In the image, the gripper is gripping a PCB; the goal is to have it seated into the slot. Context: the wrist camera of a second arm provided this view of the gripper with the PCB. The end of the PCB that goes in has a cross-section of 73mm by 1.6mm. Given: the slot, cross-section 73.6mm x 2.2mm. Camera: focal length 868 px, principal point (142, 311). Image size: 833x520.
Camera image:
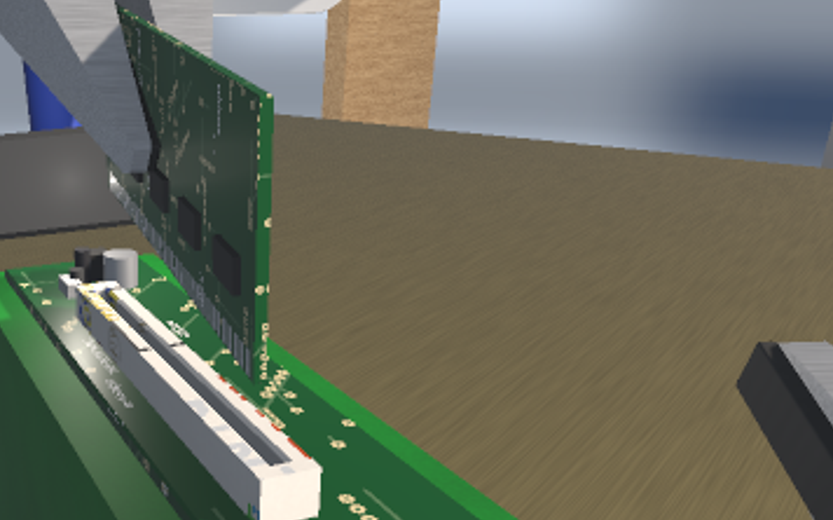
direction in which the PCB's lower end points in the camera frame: [0.04, 0.88, 0.47]

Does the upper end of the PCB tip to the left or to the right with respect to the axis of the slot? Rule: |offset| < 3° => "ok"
ok
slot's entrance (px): (168, 354)

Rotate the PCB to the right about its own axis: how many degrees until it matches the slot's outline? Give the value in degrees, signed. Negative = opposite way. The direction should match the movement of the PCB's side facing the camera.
5

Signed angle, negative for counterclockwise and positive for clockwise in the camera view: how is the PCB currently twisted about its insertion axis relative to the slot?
5°
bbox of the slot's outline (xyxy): [95, 288, 283, 459]
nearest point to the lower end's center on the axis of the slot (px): (168, 262)
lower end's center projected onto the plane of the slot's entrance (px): (169, 355)
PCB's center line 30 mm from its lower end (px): (162, 67)
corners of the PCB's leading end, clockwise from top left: (110, 190), (118, 188), (261, 377), (248, 379)

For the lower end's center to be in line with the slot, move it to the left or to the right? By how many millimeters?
0 mm

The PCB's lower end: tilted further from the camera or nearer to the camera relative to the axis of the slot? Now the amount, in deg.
further, 8°
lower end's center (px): (169, 263)

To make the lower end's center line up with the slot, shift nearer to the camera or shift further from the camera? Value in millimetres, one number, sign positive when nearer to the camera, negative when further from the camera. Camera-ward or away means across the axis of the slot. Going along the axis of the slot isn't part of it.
0
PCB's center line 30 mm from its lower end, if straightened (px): (168, 63)
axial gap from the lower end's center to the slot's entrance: 16 mm
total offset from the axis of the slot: 0 mm
